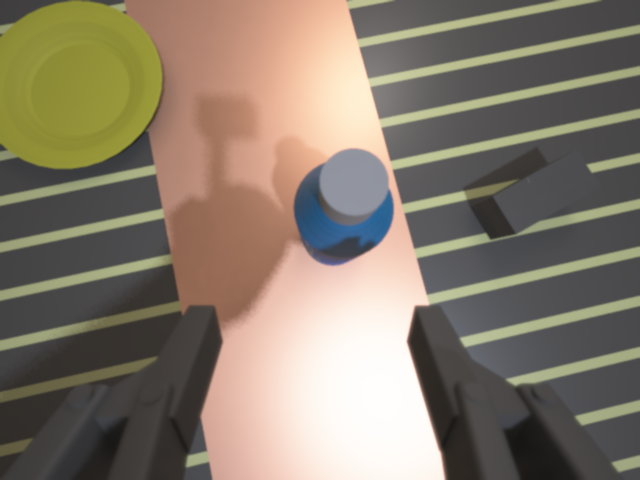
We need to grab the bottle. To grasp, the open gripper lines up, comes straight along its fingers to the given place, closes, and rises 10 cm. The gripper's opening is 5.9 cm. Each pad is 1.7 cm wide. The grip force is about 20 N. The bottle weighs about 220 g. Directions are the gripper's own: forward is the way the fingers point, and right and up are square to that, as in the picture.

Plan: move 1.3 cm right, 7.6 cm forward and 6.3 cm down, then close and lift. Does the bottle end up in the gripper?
No.

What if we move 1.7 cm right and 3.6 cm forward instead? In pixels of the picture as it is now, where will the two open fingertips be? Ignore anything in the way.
[284, 255] and [430, 255]

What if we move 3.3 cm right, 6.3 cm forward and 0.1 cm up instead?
[322, 221] and [446, 221]
